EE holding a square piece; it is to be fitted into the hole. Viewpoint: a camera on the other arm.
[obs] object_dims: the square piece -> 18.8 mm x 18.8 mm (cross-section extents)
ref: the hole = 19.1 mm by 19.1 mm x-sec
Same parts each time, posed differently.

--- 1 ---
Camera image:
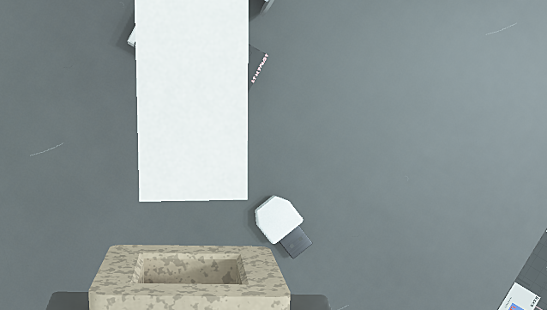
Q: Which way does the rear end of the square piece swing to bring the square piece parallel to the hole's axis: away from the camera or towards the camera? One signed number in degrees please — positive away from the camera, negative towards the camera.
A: -1

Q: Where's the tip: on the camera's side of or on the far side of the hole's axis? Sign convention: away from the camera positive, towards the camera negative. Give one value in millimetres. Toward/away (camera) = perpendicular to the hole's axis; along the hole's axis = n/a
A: 0

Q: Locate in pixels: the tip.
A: (190, 192)

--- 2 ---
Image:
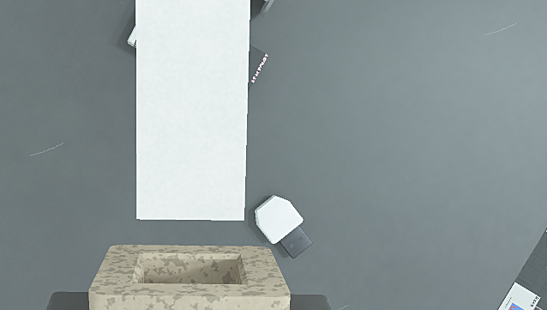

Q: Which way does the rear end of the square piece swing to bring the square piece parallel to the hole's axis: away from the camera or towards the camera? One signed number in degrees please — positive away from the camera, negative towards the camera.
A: 0

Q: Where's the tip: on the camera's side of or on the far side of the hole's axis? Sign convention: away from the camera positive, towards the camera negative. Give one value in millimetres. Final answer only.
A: 0

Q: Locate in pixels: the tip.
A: (190, 209)

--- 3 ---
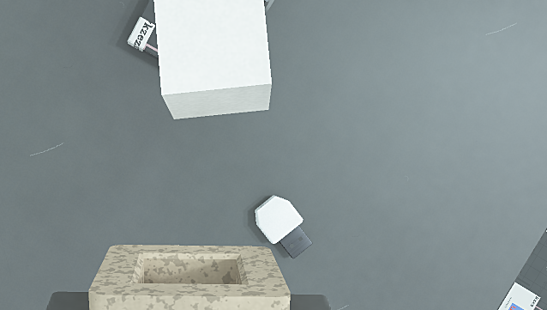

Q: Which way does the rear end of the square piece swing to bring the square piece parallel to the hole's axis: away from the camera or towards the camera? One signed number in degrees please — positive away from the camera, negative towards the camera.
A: -16

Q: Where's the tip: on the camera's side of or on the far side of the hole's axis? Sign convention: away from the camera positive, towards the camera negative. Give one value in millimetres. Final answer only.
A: 1

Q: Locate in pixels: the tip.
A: (218, 102)

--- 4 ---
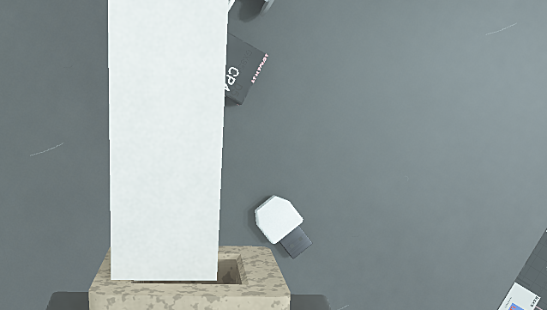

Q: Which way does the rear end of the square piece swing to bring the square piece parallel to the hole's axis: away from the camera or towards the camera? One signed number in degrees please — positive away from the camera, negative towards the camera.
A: 7

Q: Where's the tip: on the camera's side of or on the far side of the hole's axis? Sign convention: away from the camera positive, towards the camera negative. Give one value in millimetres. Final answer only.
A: 0

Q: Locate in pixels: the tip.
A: (163, 259)

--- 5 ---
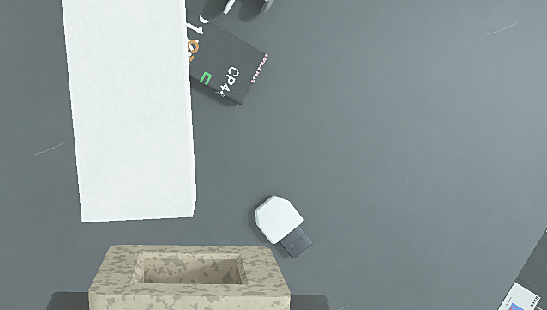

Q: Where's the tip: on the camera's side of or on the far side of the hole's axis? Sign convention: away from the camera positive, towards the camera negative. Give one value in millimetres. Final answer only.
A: -4

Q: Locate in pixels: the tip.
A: (143, 208)

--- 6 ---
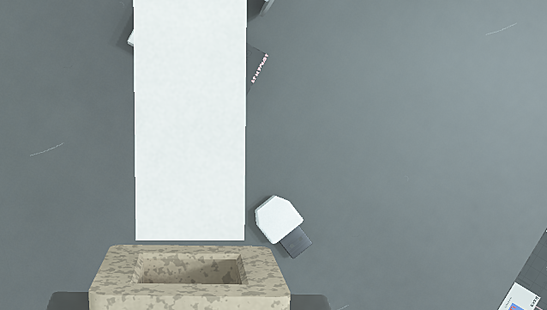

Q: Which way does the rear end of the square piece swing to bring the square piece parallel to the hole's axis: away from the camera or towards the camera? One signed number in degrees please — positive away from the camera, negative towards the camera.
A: -4

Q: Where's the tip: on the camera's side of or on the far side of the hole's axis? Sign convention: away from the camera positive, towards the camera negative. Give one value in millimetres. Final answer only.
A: -2

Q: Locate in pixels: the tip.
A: (191, 232)

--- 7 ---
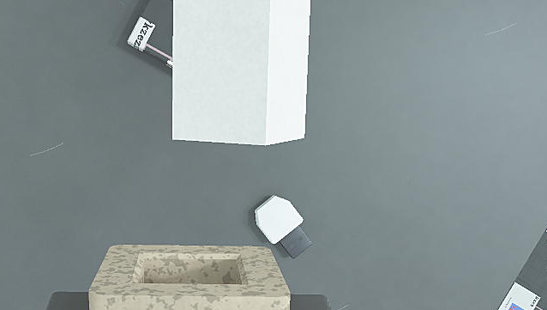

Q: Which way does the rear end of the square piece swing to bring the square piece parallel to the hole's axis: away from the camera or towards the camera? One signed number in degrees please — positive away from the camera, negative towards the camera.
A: 0

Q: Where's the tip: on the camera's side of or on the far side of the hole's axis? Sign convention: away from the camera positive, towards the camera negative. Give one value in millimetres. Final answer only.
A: 4

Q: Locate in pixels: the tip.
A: (240, 138)

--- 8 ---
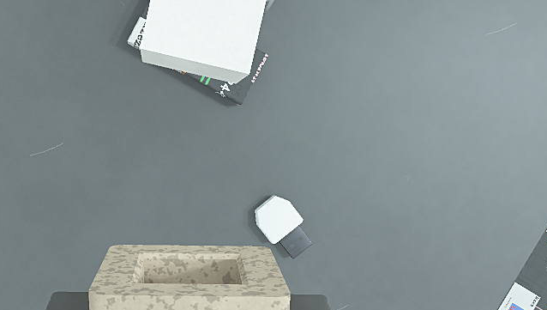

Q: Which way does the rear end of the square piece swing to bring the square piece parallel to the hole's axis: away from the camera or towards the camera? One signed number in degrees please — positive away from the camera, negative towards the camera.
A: -6

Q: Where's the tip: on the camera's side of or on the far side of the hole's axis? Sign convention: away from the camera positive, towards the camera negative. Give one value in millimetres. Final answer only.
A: 0

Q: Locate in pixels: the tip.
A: (192, 67)
